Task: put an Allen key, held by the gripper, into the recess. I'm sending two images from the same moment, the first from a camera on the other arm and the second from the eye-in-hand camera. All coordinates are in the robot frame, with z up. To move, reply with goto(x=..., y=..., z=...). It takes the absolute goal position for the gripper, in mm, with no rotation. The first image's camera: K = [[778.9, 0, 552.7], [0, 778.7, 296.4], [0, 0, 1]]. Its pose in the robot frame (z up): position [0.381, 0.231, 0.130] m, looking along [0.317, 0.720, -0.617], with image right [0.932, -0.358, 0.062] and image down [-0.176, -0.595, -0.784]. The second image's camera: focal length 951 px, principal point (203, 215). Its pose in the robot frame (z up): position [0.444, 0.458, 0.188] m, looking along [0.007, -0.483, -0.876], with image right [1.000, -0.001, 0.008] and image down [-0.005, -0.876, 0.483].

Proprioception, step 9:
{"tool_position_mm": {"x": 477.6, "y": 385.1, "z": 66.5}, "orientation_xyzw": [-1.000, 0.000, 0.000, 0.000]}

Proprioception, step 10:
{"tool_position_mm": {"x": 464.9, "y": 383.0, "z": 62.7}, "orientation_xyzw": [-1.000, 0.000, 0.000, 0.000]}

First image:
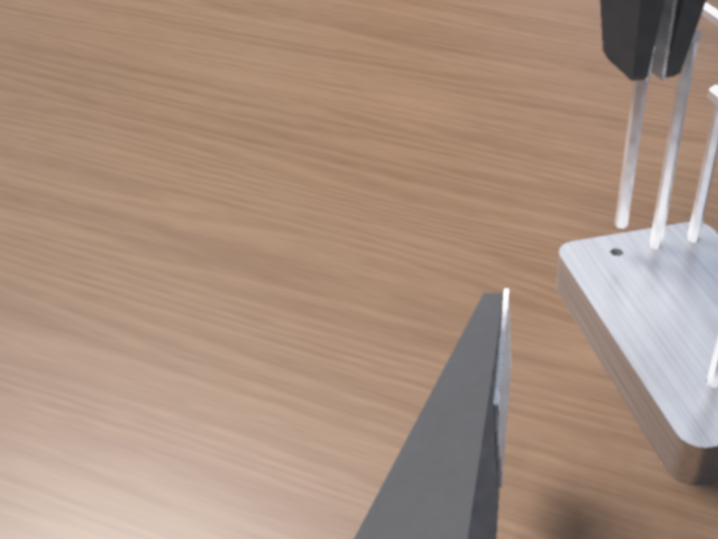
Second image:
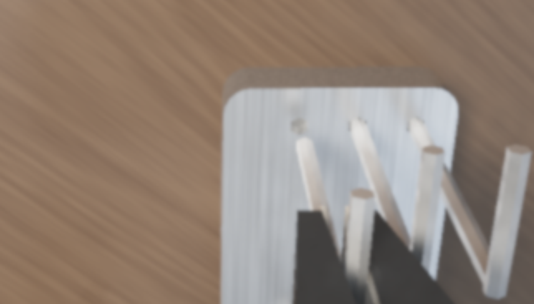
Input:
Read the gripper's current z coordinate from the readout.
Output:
62.7 mm

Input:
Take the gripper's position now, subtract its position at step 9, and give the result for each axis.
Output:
{"x": -12.7, "y": -2.1, "z": -3.8}
